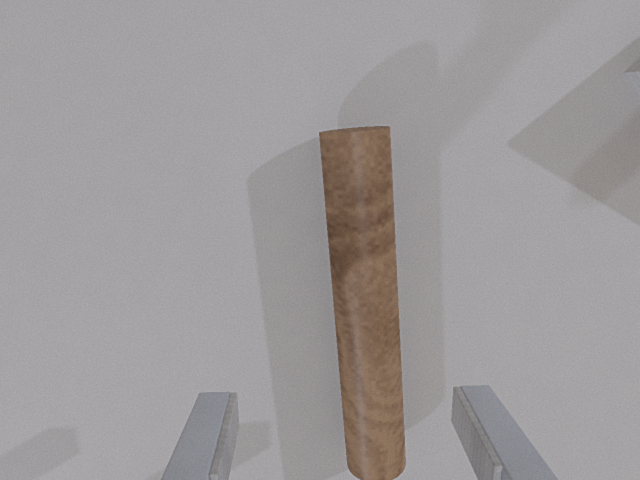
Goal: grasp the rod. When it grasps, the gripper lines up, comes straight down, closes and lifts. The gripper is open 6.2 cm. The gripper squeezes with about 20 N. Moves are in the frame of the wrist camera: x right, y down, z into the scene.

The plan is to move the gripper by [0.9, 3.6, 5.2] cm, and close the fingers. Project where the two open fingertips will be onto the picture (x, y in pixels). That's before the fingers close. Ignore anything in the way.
[283, 455] and [440, 450]

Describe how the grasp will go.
It's held firmly, and lifts cleanly.

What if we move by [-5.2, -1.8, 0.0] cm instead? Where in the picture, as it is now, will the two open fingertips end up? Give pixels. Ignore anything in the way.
[59, 348] and [274, 343]

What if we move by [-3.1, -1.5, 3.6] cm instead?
[167, 334] and [339, 330]

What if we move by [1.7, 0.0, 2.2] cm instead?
[300, 386] and [484, 381]

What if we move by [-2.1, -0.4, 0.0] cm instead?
[164, 393] and [378, 388]

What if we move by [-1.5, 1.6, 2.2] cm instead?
[202, 434] and [388, 429]

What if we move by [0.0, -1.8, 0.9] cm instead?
[243, 341] and [443, 336]

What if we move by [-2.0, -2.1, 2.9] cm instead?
[195, 321] and [373, 317]
